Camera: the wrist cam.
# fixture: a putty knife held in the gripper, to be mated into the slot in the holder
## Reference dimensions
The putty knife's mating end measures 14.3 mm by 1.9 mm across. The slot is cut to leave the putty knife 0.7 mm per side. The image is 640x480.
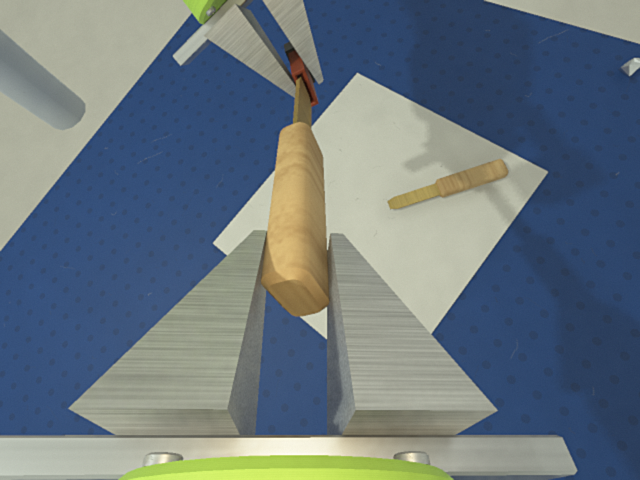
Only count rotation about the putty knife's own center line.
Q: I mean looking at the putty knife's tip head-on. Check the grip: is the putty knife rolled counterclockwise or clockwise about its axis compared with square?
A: clockwise
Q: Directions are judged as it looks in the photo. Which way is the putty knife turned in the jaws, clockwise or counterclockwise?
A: counterclockwise
